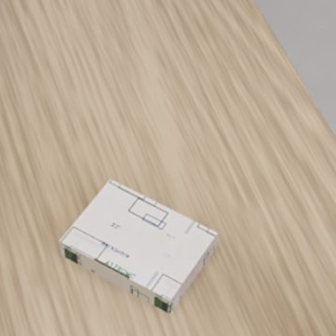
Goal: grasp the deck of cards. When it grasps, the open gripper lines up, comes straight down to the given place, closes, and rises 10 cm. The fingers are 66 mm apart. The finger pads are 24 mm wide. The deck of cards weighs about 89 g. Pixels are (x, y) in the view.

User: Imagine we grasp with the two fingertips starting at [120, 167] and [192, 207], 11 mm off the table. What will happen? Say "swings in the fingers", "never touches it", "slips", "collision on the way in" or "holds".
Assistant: never touches it
